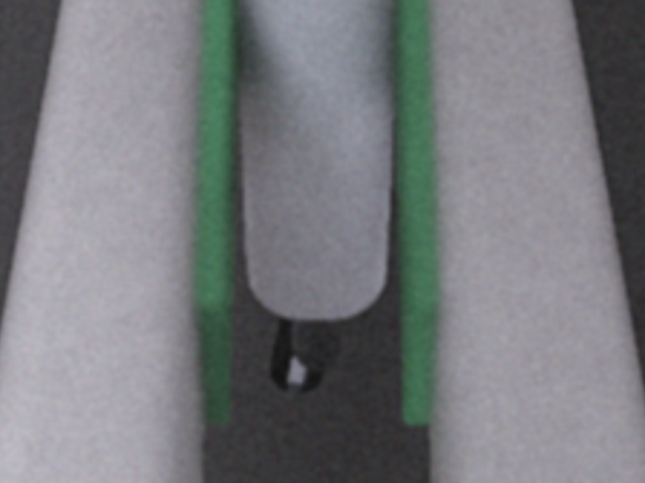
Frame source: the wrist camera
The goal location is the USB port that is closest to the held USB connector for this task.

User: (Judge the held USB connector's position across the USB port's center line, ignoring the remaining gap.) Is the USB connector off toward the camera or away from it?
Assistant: toward

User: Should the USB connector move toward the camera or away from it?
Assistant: away

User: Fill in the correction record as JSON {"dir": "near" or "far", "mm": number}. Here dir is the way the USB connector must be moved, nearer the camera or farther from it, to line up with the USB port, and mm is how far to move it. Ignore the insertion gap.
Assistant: {"dir": "far", "mm": 1.1}

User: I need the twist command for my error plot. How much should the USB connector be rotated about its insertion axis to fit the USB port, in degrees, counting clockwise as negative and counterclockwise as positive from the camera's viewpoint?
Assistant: -11°

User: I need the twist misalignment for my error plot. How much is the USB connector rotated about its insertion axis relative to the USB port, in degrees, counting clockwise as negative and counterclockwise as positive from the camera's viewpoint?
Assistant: 11°

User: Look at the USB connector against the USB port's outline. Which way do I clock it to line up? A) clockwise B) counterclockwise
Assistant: A

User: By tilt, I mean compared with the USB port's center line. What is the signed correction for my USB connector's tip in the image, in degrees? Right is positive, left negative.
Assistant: -3°

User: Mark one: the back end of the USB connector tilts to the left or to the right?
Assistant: left

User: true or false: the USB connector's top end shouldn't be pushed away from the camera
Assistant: true

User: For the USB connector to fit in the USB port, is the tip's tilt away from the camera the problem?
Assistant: No
